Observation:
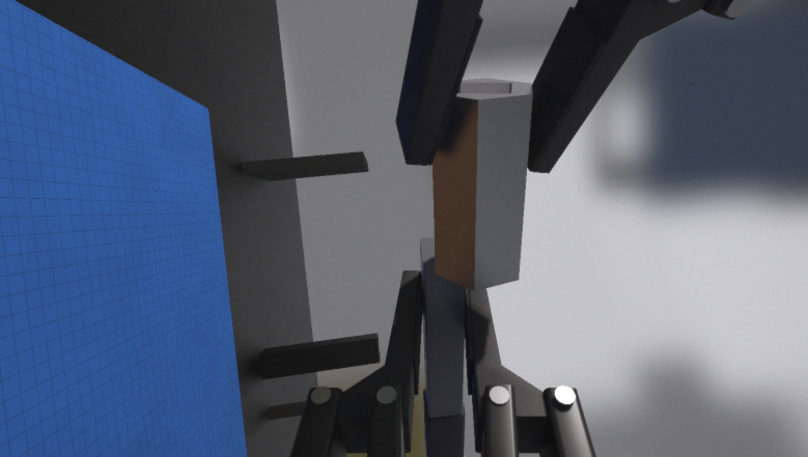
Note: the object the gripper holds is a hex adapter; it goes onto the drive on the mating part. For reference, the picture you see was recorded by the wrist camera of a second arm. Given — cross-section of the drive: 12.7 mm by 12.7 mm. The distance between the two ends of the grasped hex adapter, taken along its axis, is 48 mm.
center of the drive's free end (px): (442, 248)
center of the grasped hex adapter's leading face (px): (478, 264)
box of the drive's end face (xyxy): [419, 235, 467, 263]
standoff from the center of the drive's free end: 1.1 mm
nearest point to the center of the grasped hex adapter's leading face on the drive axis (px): (442, 245)
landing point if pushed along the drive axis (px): (478, 267)

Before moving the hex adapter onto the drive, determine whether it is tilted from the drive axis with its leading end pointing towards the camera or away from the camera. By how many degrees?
4.4° towards

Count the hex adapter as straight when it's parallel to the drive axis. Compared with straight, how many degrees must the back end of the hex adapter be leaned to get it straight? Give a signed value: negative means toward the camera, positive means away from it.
-4.4°

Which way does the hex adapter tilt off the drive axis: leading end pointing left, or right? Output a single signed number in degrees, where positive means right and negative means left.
0.7

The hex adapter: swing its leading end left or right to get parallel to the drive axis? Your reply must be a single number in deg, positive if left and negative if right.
0.7

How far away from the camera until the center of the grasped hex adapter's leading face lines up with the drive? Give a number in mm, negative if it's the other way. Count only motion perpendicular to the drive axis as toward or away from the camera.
8.6

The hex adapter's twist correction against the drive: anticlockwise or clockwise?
The twist correction is anticlockwise.
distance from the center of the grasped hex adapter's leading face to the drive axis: 13.4 mm
